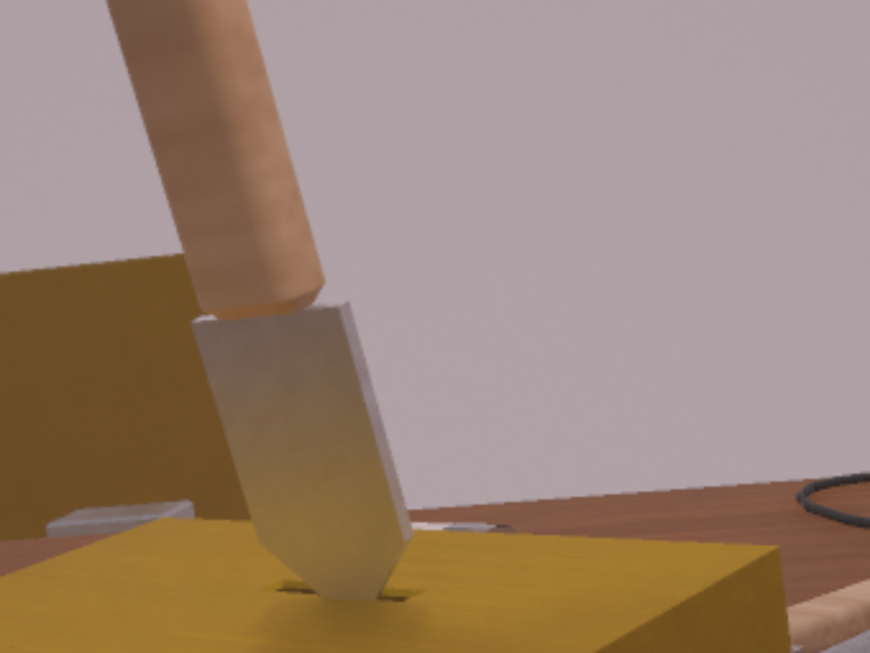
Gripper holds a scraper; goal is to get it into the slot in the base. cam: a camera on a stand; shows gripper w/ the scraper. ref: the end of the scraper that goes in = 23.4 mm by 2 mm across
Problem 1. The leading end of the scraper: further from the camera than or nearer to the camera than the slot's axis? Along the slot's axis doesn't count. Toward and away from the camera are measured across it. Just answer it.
Nearer
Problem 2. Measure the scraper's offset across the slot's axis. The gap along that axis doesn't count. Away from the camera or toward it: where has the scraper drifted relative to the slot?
Toward it
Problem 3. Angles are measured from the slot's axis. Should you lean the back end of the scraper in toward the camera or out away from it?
away
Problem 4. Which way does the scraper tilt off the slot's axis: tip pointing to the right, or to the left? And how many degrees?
6° right
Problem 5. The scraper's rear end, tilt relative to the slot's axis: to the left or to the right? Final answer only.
Left
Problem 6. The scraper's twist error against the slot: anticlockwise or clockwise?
The twist error is anticlockwise.
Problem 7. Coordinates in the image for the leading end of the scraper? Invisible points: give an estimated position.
(351, 597)
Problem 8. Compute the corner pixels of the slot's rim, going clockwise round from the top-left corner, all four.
(267, 588), (282, 581), (417, 592), (402, 599)
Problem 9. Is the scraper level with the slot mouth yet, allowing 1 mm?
Yes
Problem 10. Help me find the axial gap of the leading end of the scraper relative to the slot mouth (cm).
0.03
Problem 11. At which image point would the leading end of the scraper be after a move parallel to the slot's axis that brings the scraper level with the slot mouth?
(351, 599)
